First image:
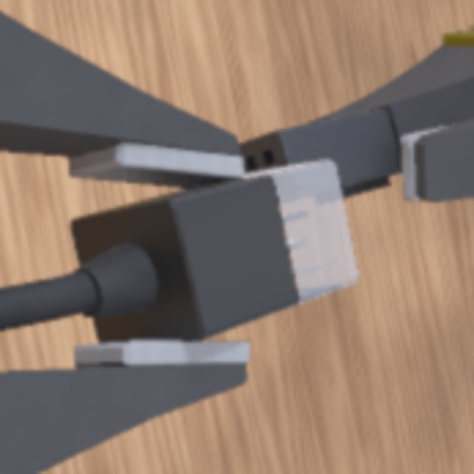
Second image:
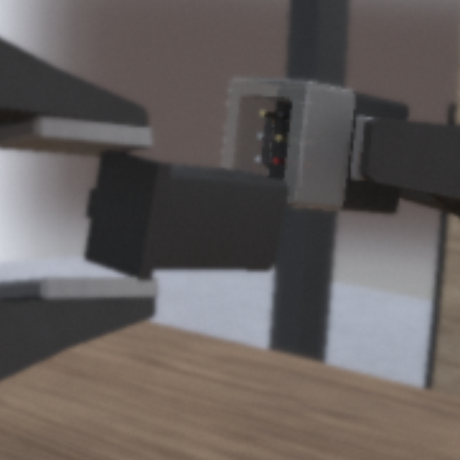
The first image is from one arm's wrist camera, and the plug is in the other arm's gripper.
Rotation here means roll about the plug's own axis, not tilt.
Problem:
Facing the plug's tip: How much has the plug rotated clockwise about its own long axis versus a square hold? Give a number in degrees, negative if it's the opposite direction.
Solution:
-17
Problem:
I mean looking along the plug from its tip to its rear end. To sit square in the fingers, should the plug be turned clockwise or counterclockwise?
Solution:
Clockwise
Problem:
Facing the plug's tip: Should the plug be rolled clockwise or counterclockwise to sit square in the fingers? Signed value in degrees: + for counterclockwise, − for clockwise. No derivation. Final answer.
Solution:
-17
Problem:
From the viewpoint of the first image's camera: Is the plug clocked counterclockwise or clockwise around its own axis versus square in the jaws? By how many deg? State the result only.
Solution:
Counterclockwise, 17°
